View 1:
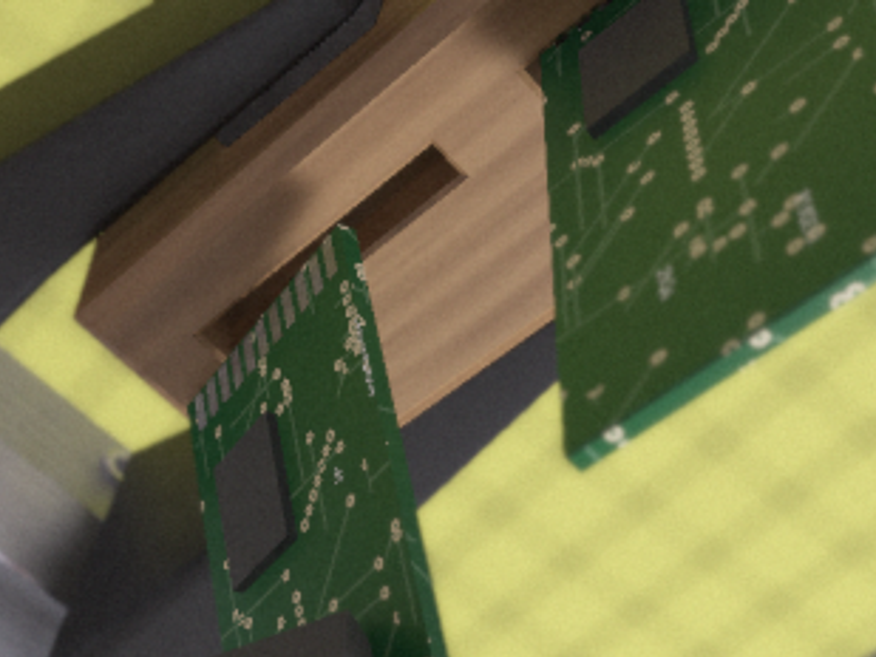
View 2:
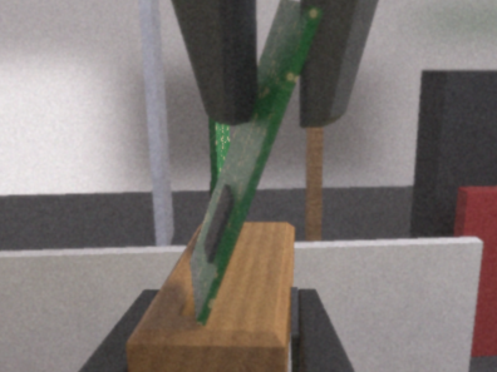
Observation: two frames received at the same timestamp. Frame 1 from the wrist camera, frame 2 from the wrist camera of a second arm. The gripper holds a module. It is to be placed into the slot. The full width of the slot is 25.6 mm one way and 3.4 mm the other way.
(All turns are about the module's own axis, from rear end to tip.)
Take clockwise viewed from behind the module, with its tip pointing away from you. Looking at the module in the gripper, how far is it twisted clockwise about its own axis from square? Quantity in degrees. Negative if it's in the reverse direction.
-31
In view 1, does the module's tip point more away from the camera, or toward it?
away
